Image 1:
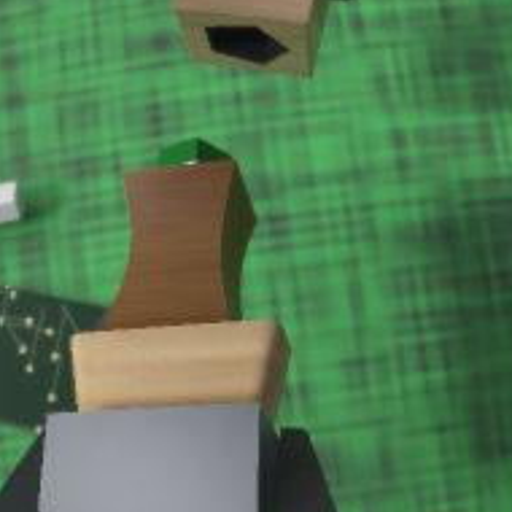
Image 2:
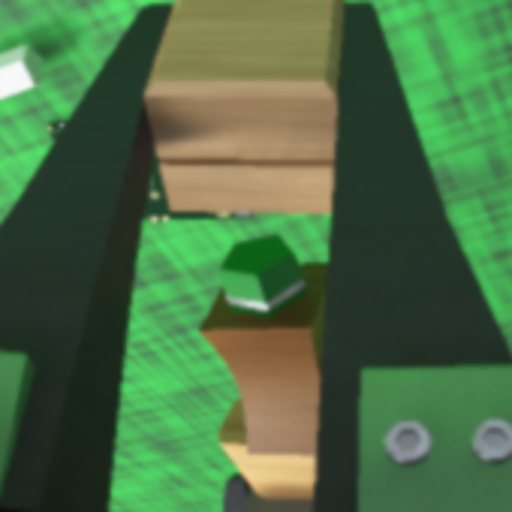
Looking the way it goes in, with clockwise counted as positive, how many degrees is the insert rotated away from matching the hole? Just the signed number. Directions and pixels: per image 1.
-7

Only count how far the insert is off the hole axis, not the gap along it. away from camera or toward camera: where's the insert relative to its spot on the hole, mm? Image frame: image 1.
away from camera, 2.2 mm

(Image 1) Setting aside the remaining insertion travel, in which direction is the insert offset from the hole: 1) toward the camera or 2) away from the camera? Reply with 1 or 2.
2

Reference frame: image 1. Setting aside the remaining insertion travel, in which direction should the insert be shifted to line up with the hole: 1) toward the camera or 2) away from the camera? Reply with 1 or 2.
1

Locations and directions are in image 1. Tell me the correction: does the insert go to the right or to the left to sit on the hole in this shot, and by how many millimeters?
To the right, 4.0 millimeters

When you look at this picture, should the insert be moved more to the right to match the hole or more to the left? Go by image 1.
right

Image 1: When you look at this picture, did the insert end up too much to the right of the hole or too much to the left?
left

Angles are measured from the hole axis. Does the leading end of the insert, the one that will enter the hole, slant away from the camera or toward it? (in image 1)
away

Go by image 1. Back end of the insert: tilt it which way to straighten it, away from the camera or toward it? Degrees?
Away from the camera, 19°

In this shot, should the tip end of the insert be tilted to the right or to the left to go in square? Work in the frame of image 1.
It should be tilted to the right.
